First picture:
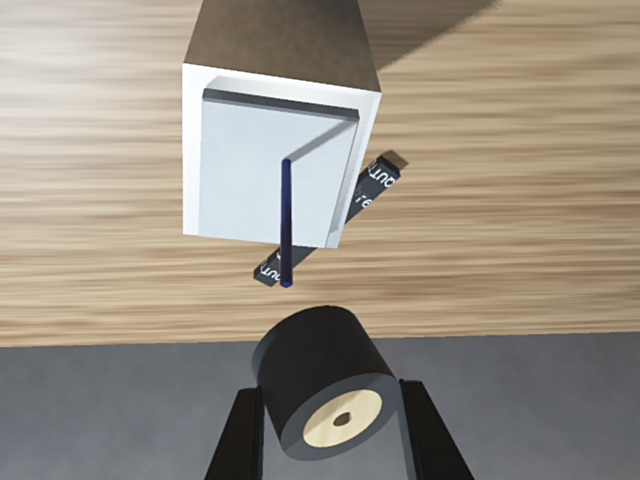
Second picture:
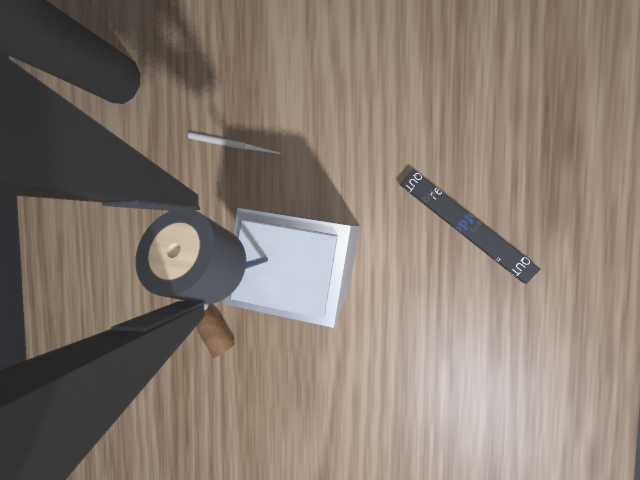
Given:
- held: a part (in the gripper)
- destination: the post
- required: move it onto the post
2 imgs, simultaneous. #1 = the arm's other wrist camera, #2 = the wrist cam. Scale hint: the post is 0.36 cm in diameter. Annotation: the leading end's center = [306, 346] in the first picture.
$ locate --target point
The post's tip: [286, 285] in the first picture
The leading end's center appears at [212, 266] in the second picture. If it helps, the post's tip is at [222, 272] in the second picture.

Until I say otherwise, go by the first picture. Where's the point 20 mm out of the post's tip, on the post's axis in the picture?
[286, 349]

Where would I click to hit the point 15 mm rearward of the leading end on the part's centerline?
[330, 394]

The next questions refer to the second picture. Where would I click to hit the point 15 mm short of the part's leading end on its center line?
[187, 256]

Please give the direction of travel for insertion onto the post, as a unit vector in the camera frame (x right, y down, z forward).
[0.18, -0.06, 0.98]

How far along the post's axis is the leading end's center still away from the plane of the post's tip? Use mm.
16.6 mm

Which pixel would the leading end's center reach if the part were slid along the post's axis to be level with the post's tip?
[231, 261]

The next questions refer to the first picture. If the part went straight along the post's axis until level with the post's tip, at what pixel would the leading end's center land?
[304, 295]

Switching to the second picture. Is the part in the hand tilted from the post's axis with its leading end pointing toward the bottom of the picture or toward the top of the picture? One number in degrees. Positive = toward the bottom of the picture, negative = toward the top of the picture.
21

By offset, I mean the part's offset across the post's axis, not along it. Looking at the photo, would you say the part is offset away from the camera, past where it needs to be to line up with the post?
No

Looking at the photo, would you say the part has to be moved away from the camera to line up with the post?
Yes

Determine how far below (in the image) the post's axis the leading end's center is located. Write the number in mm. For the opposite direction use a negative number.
-3.6

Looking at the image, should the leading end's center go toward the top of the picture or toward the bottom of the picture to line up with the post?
down

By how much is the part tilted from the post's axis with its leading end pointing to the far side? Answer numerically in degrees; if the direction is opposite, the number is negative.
0

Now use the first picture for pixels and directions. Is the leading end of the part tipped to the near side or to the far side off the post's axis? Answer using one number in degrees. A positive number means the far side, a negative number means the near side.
6

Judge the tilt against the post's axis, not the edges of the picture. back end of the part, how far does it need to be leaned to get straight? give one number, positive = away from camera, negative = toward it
+6°
